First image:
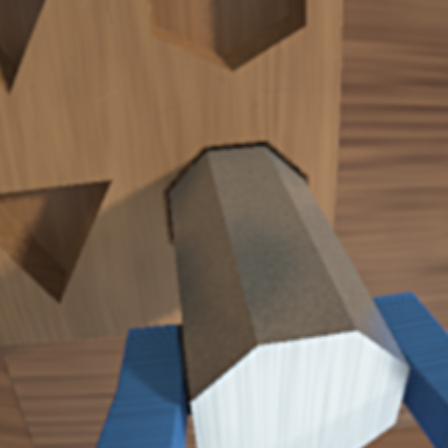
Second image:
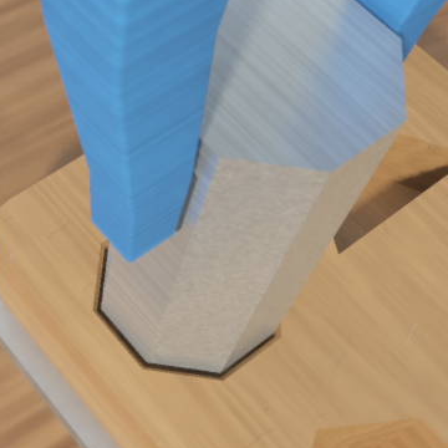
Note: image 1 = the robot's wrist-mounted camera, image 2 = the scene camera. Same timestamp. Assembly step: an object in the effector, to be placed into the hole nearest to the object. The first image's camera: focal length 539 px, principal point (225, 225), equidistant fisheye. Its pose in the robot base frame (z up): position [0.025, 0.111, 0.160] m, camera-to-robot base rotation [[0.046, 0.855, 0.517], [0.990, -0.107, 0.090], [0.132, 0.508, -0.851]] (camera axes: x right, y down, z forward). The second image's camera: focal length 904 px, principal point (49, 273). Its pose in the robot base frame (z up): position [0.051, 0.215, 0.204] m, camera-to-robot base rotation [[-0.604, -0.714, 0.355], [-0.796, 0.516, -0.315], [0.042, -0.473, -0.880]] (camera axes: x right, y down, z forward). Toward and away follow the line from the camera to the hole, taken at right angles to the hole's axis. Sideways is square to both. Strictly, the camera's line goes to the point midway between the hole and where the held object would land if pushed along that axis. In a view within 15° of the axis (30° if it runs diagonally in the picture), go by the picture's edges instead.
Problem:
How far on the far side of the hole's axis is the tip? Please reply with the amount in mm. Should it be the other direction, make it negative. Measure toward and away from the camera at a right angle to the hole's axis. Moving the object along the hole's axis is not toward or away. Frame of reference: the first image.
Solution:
-0.1
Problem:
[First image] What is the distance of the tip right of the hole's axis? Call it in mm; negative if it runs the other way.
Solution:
0.1
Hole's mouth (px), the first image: (238, 210)
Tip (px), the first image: (238, 210)
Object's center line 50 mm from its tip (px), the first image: (275, 326)
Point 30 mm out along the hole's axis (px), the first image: (257, 271)
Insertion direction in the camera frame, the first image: [-0.13, -0.51, 0.85]
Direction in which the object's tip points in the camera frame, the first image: [-0.13, -0.51, 0.85]
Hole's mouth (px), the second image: (189, 289)
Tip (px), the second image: (189, 289)
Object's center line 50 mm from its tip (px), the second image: (240, 157)
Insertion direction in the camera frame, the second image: [-0.04, 0.47, 0.88]
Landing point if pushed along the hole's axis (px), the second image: (189, 289)
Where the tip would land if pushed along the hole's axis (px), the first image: (238, 209)
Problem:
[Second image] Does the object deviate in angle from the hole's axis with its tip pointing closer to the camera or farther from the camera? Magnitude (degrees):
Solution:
0 deg
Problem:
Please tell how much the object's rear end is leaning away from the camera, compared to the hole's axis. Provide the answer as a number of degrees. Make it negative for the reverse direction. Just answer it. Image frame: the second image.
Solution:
0
